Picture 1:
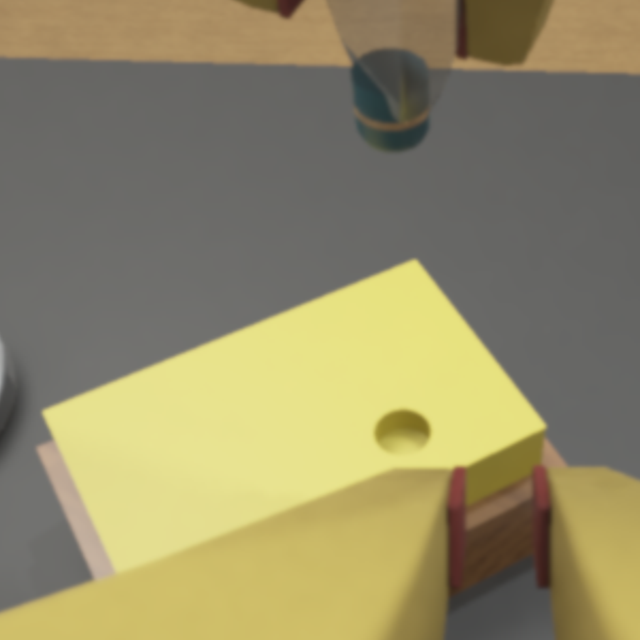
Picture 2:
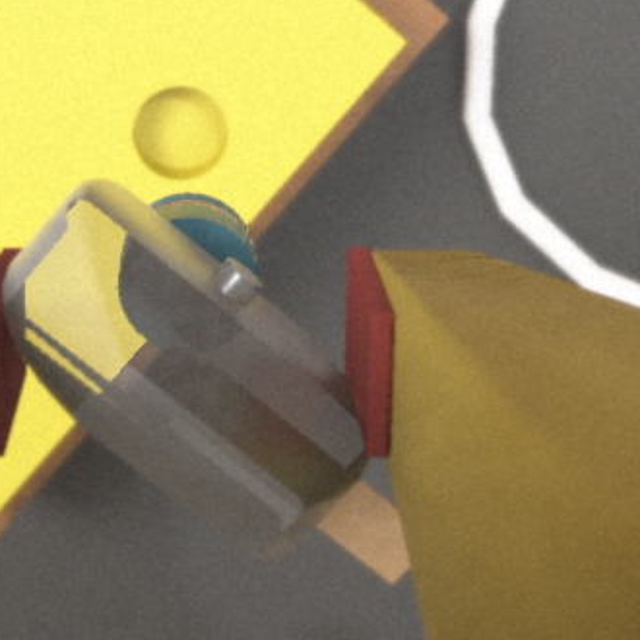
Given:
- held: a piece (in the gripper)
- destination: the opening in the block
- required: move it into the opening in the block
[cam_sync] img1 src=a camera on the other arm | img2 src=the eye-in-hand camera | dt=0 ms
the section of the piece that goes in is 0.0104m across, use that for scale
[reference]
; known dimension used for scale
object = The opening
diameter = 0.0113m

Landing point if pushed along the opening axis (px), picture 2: (188,98)
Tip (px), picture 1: (393,132)
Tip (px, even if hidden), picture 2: (188,252)
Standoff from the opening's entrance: 66.2 mm
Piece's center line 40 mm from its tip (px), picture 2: (189,439)
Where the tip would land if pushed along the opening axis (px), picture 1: (414,416)
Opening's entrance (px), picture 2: (180,133)
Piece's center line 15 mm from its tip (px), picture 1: (387,32)
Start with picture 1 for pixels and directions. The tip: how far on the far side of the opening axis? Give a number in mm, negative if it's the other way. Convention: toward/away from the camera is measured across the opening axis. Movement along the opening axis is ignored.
+3.4
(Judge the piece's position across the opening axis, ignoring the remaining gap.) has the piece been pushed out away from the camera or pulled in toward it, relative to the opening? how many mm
pushed out away from the camera, 3.4 mm
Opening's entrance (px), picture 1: (402,431)
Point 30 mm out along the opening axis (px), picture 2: (179,194)
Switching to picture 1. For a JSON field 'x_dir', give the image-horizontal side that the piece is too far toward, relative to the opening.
right
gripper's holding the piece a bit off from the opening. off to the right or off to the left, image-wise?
to the right
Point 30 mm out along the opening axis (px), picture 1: (392,327)
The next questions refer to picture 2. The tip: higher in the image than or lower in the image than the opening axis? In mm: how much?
Higher, 4.2 mm
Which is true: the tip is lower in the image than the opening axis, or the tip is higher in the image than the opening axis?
Higher
